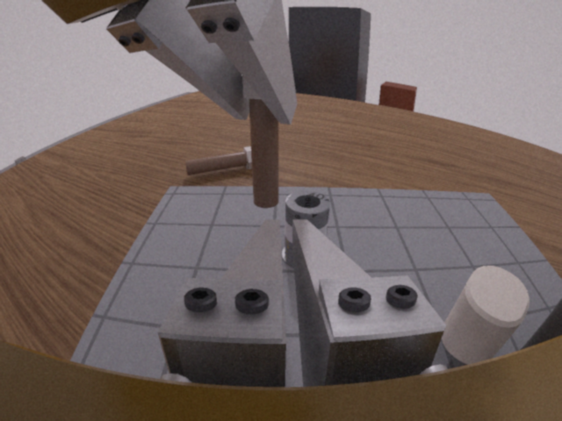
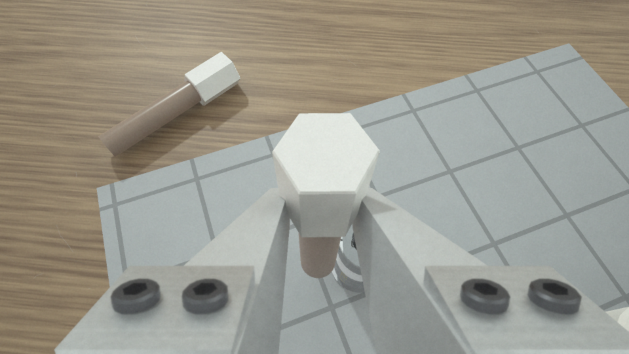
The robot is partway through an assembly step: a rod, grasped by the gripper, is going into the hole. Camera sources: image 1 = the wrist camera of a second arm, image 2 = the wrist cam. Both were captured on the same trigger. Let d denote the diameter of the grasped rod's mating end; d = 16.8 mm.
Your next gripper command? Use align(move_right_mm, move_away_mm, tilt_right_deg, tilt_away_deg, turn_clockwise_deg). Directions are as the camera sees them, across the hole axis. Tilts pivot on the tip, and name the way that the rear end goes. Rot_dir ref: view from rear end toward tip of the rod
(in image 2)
align(21.2, 17.8, 0, 0, 0)
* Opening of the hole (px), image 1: [307, 201]
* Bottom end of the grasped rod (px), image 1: [266, 201]
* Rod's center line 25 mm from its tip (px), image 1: [265, 167]
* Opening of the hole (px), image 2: [369, 239]
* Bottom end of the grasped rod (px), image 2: [317, 260]
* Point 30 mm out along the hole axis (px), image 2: [378, 217]
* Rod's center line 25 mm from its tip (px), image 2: [319, 245]
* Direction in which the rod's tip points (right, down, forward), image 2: [0.00, 0.45, 0.89]
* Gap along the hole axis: 0.2 mm
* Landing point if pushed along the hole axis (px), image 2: [317, 260]
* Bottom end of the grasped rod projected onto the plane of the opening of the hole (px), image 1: [266, 201]
